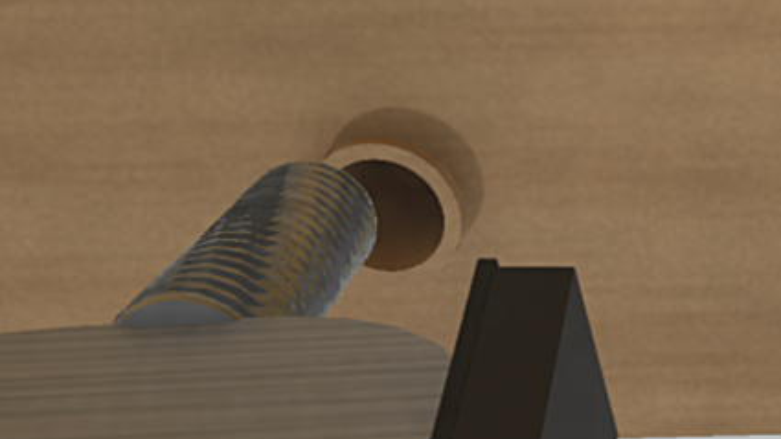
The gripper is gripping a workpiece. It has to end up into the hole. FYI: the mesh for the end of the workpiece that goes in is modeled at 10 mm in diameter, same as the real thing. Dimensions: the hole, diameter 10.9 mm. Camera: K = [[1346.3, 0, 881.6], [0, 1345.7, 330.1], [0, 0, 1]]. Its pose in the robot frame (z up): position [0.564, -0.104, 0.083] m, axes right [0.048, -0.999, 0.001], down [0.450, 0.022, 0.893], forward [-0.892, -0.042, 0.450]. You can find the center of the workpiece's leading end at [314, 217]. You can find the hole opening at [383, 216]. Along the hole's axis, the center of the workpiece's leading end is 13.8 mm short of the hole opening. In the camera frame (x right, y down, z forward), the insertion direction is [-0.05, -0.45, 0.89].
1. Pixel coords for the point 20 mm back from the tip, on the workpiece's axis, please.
[230, 317]

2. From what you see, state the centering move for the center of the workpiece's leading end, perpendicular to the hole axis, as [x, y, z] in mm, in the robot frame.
[0.0, -0.6, 5.5]

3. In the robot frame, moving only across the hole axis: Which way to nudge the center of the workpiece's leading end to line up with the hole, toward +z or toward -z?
+z

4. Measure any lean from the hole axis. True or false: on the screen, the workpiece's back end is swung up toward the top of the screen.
True

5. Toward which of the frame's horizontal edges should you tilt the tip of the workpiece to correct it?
Toward the top edge

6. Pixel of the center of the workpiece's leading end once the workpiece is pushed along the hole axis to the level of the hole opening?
[365, 159]

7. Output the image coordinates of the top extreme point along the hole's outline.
[372, 159]

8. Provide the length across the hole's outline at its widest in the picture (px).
128 px

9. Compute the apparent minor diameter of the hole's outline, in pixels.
107 px

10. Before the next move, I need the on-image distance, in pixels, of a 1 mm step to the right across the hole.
11.2

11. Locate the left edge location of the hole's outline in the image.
[321, 217]

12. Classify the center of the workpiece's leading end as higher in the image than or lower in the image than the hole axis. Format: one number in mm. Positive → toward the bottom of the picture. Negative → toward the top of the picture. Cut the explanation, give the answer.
-5.5

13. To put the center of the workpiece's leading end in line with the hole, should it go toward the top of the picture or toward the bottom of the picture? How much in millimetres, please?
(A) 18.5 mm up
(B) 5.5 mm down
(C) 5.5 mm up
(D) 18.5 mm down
B

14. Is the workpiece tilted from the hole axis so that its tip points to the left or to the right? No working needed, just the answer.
left

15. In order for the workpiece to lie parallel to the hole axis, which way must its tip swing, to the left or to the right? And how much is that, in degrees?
right, 3 degrees

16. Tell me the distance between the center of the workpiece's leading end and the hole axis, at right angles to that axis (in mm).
5.5 mm
